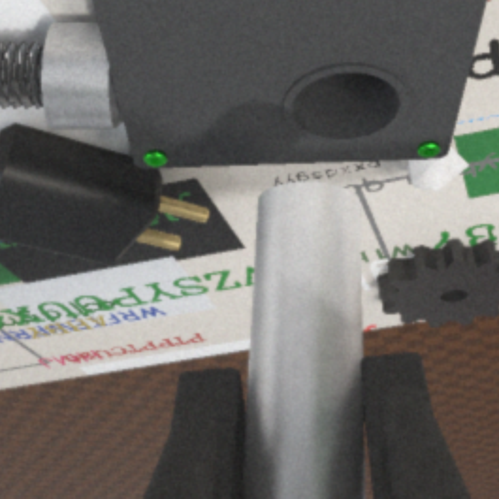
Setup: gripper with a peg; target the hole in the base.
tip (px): (308, 202)
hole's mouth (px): (346, 107)
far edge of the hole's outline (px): (347, 139)
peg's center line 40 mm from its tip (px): (304, 431)
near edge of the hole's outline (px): (344, 72)
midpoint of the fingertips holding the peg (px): (303, 392)
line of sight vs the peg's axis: 68°
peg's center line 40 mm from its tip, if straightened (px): (321, 421)
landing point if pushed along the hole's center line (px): (302, 90)
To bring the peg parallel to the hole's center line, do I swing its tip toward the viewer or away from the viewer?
away
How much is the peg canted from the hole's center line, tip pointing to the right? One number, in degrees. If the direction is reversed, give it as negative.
4
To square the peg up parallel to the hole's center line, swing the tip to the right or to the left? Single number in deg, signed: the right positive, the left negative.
-4
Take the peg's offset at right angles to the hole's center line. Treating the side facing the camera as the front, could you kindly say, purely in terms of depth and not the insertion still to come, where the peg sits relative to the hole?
In front of it
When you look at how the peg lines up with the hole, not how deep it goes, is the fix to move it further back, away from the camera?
Yes
